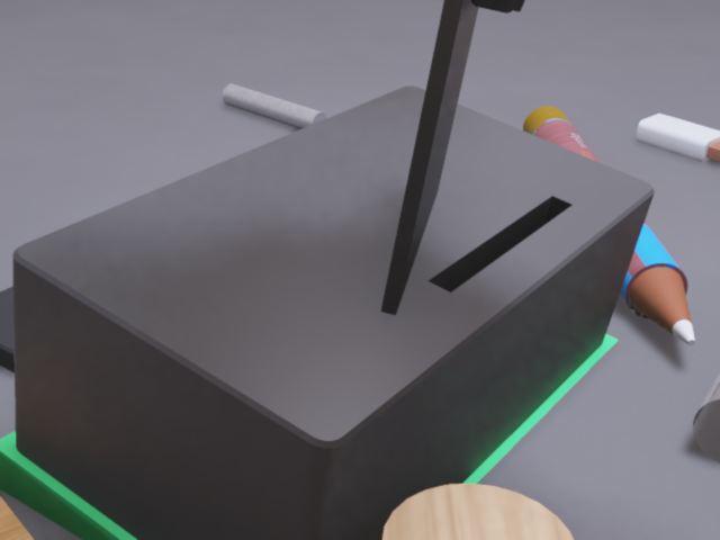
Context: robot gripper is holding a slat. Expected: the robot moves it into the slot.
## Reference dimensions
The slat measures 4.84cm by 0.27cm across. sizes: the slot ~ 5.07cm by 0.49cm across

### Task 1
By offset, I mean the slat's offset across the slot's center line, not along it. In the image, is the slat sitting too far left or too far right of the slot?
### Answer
Left

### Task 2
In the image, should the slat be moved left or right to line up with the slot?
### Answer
Right

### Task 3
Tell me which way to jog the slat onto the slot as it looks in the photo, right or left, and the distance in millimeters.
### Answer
Right, 17.2 millimeters

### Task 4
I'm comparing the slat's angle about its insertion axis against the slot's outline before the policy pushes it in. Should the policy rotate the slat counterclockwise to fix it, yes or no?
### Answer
No.

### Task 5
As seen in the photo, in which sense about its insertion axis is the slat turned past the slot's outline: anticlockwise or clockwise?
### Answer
anticlockwise

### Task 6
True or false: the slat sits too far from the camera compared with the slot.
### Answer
False

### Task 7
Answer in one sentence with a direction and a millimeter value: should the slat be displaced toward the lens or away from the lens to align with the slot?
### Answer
It should be displaced 11.6 mm away from the lens.

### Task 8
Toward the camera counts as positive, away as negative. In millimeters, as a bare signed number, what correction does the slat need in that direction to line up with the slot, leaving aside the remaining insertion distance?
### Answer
-11.6
